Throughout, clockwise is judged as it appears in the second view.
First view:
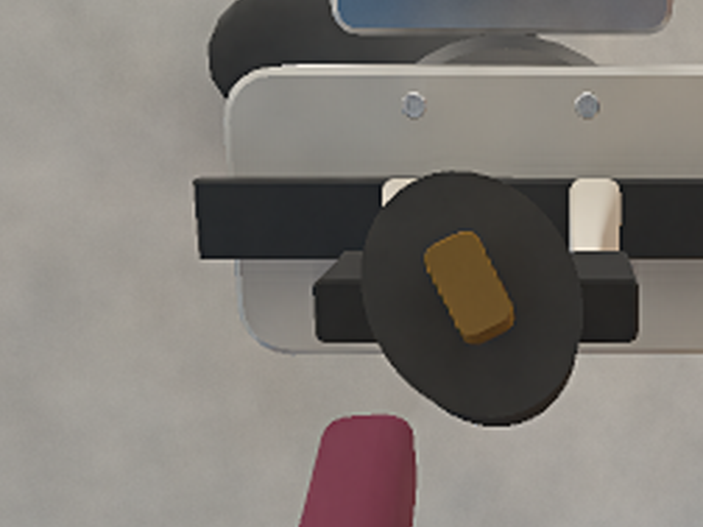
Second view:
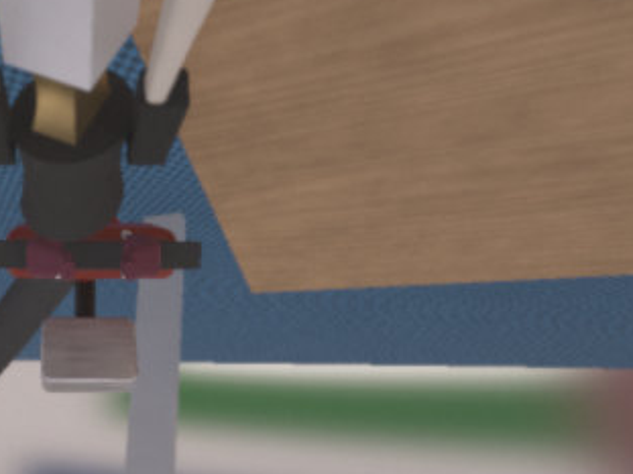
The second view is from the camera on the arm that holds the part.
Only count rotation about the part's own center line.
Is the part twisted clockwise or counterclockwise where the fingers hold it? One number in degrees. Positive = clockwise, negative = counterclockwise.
26
